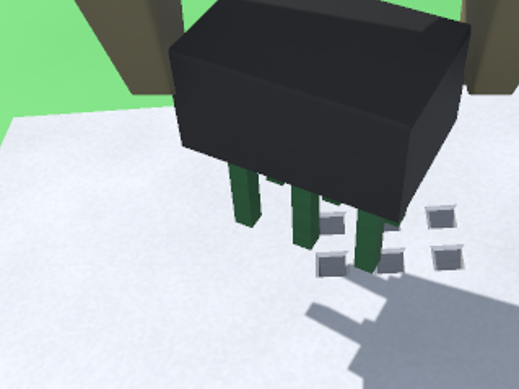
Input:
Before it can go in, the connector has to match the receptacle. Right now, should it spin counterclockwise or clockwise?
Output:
counterclockwise
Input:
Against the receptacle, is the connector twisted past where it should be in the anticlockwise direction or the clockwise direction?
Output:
clockwise
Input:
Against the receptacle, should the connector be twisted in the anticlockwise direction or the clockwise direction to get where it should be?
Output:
anticlockwise
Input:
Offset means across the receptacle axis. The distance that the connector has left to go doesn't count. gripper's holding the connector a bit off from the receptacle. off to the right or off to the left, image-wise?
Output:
to the left
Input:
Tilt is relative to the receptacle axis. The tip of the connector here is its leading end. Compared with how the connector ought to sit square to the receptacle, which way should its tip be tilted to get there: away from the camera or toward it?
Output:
Toward it
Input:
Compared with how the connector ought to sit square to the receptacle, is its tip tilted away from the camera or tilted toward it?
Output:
Away from the camera
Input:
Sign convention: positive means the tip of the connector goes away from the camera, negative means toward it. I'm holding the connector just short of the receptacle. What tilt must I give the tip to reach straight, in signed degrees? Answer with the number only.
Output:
-4
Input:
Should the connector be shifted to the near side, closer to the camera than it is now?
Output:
No
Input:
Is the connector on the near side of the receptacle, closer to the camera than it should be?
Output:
Yes
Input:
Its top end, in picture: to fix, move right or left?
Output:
left
